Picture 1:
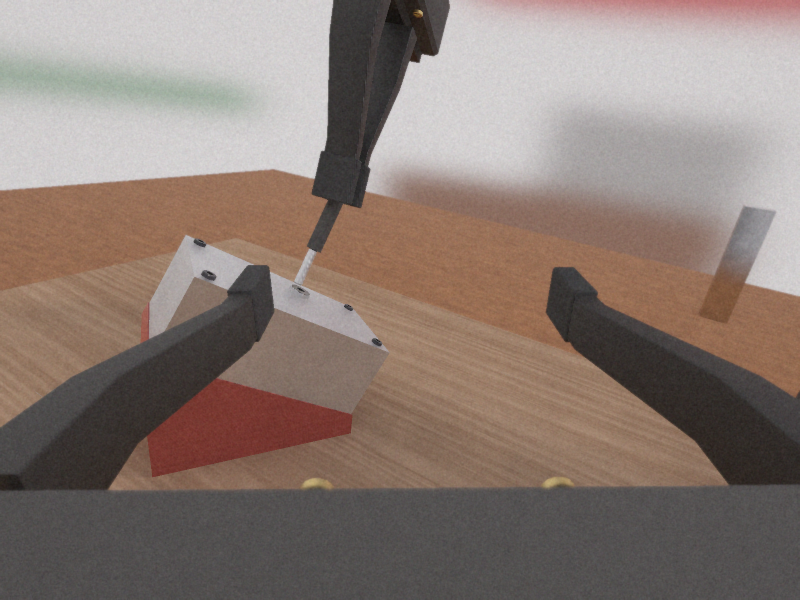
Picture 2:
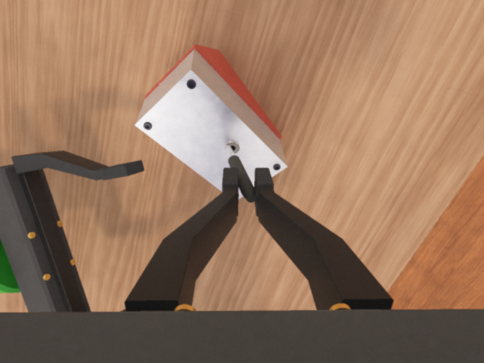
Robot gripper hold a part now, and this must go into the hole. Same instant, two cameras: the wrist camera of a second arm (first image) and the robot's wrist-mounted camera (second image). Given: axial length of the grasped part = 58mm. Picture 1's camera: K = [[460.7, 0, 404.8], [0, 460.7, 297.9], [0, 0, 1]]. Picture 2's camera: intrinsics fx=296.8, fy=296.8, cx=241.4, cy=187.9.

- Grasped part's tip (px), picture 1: x=297, y=284
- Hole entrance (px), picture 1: x=300, y=289
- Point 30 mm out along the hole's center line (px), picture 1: x=332, y=235
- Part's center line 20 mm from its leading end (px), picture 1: x=315, y=245
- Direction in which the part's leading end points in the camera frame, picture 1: [-0.41, 0.91, -0.05]
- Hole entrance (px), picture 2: x=232, y=148
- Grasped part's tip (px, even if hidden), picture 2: x=227, y=147
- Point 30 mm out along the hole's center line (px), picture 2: x=234, y=177
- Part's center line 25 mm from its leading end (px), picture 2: x=236, y=166
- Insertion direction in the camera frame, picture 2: [-0.06, -0.67, 0.74]
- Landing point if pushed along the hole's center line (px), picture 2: x=227, y=146
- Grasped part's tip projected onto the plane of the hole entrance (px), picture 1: x=295, y=288
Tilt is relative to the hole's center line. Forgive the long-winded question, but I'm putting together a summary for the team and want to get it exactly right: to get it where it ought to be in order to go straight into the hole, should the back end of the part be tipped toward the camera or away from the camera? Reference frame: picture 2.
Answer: Away
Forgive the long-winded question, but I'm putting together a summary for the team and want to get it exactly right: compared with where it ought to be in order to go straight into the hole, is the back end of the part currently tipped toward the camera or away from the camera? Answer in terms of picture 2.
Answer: Toward
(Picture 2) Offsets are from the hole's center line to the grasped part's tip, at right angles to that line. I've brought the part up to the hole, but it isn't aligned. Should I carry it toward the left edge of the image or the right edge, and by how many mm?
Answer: The right edge, 3 mm
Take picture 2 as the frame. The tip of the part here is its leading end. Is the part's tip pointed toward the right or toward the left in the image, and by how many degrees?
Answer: Toward the left, 10.3°
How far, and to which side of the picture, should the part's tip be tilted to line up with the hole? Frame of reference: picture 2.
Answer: 10.3° to the right
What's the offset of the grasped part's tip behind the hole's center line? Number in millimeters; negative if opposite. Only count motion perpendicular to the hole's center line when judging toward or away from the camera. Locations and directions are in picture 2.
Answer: -2
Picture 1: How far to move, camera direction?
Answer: 2 mm away from the camera.
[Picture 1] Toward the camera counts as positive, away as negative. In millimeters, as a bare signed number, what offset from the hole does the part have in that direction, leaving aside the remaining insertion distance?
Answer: 2
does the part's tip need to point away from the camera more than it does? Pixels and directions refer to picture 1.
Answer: yes
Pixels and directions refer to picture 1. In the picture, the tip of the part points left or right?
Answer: right
